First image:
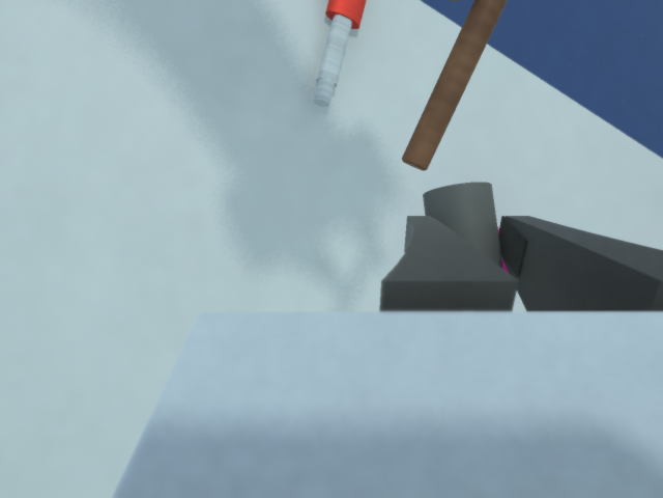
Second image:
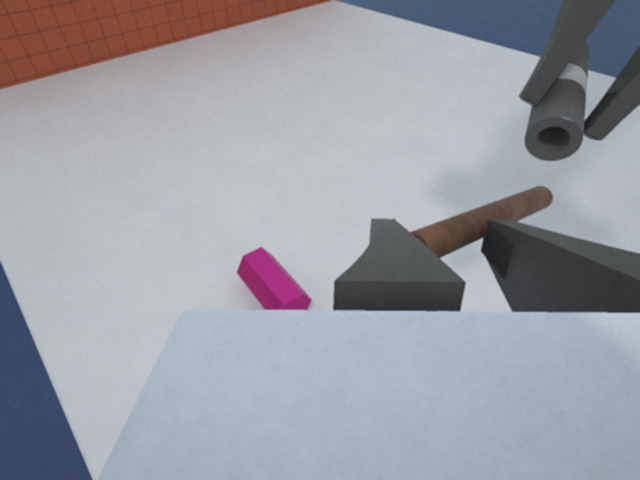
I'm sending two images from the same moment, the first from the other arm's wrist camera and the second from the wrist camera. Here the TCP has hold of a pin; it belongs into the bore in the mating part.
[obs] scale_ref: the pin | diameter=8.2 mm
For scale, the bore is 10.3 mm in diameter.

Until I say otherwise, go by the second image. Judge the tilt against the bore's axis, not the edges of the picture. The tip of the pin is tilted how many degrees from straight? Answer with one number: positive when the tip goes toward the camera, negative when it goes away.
-29.0°
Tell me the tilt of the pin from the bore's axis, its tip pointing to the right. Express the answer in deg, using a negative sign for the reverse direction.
+17.3
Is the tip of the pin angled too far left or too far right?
Too far right
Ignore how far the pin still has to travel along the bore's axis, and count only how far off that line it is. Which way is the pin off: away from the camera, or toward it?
away
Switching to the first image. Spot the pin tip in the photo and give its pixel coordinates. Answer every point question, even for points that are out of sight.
(413, 166)
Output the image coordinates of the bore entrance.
(456, 190)
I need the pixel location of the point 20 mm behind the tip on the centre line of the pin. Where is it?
(443, 100)
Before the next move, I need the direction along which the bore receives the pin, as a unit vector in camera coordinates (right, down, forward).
[0.10, 0.99, -0.08]
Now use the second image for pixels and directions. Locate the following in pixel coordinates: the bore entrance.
(552, 139)
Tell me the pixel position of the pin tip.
(540, 197)
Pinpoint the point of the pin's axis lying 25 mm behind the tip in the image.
(511, 209)
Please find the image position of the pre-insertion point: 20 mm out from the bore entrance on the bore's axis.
(547, 176)
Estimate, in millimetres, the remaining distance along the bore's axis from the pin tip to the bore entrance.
11 mm
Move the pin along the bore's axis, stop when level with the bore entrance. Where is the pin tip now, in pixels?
(543, 177)
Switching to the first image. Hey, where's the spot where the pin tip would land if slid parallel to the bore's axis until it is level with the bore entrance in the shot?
(417, 203)
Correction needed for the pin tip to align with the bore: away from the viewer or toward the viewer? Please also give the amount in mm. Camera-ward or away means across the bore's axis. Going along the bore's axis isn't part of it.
12 mm toward
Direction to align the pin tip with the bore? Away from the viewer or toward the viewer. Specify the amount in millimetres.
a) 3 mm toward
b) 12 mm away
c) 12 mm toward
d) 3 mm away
c
